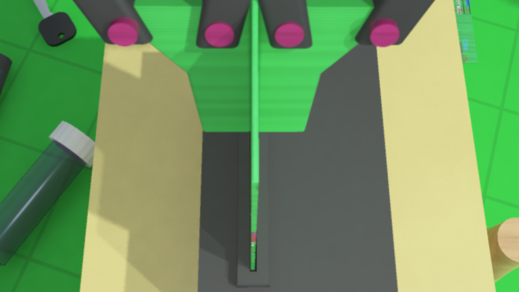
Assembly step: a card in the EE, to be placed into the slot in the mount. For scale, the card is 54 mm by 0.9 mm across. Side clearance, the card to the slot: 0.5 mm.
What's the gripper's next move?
It's lined up and straight, so guide it straight in.
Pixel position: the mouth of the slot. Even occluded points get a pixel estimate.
(253, 171)
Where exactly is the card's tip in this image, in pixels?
(252, 171)
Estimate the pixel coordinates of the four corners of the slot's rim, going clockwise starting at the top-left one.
(249, 84), (256, 84), (256, 269), (249, 269)
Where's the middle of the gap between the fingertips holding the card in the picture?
(253, 97)
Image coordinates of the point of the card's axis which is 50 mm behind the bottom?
(253, 101)
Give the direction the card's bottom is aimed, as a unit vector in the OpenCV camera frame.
[-0.03, 0.38, 0.92]
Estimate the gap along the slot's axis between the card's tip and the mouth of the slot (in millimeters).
0.2 mm
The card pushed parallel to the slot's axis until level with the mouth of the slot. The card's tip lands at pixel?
(252, 171)
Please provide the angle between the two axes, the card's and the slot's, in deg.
0 degrees
